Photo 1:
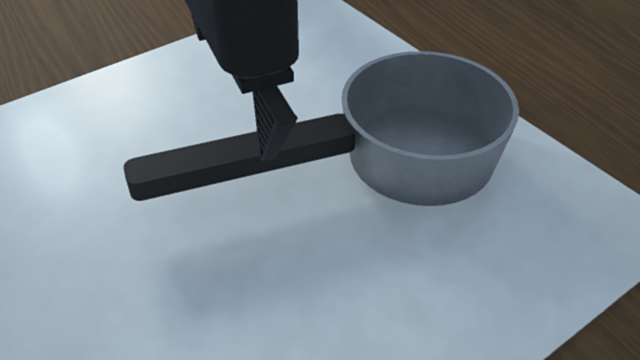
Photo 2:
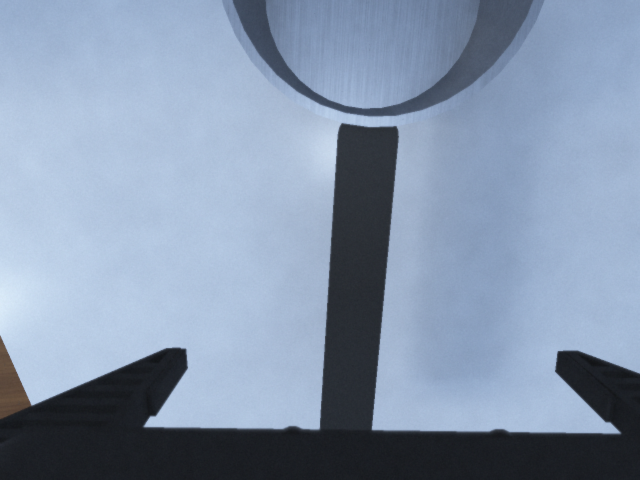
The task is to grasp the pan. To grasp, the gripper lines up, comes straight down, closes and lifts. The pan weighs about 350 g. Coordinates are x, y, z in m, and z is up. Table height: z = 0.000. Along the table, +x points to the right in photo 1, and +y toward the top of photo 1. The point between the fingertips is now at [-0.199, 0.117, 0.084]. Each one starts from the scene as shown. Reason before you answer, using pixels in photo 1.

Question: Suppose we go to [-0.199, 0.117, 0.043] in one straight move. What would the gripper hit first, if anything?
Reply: Path of the gripper's tip: [232, 90] to [238, 146]
Height above the table: 0.084 m to 0.043 m
Nothing is in the way.
Answer: Nothing

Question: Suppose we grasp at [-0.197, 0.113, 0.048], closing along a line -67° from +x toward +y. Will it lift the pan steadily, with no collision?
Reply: Open fingertips: [215, 92] and [273, 208]
Their height above the table: 0.048 m
Way in: clear.
Between the pads: nothing. They close 0.007 m short of it.
Answer: No

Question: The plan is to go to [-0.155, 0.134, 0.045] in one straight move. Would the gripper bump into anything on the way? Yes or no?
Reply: Path of the gripper's tip: [232, 90] to [314, 126]
Height above the table: 0.084 m to 0.045 m
Nothing is in the way.
Answer: No
